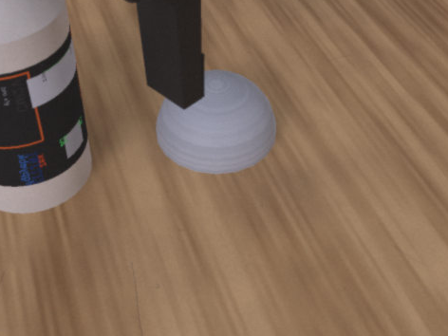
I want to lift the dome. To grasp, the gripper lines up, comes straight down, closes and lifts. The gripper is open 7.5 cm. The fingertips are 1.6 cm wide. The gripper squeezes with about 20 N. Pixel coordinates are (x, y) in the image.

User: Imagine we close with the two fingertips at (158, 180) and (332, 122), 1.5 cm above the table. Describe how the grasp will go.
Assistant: The fingers miss it, and close on air.
